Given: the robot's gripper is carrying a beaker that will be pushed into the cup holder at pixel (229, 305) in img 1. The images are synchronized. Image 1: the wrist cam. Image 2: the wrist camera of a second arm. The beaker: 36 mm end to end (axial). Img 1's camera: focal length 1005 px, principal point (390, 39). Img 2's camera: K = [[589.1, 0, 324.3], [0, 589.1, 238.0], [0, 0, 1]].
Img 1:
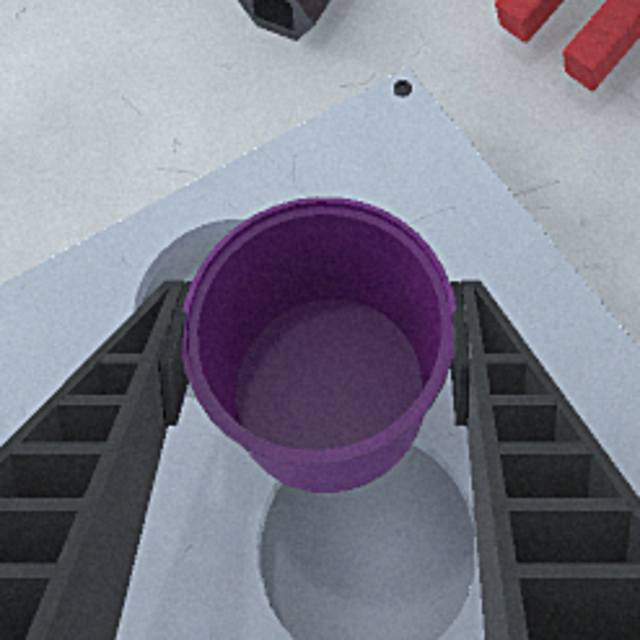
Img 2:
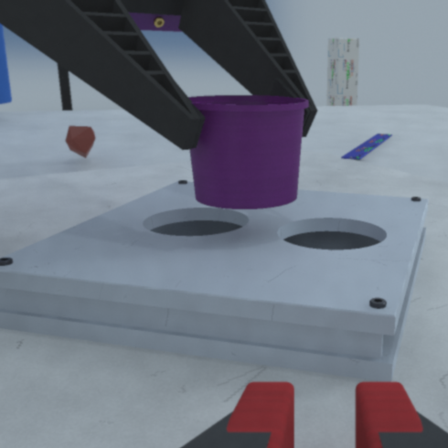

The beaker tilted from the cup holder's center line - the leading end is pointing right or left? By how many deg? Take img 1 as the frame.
0°
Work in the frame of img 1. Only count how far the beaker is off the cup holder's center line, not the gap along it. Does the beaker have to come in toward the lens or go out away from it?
out
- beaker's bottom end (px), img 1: (329, 389)
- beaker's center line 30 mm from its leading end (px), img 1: (321, 331)
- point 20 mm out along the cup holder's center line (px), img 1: (217, 266)
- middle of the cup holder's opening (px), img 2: (332, 232)
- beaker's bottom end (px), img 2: (246, 196)
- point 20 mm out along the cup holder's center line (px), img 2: (333, 181)
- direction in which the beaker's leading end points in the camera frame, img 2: [-0.02, 0.95, 0.30]
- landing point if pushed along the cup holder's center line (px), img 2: (247, 230)
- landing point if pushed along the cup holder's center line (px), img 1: (332, 410)
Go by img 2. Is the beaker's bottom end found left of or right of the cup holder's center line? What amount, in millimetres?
left, 32.4 mm
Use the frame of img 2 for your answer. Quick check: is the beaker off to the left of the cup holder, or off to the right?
It's off to the left.
